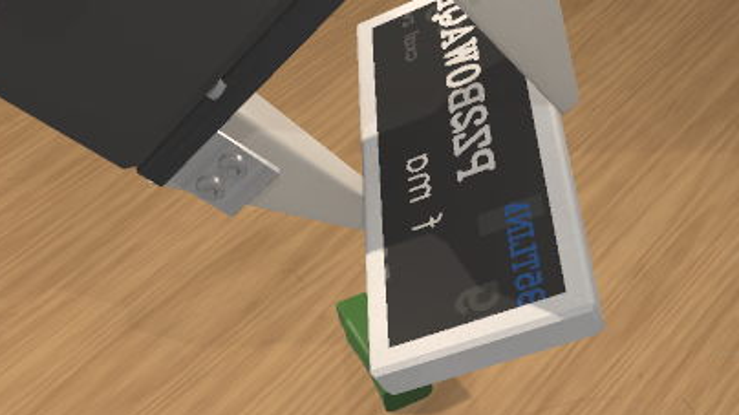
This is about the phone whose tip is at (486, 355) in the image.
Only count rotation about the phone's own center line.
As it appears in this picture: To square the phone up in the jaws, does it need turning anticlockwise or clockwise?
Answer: anticlockwise
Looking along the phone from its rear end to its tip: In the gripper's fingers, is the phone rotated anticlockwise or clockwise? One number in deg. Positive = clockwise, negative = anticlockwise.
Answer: -19.2
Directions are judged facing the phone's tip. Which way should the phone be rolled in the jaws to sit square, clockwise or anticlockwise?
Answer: anticlockwise
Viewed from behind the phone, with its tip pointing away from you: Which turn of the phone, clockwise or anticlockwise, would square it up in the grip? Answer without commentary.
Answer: clockwise
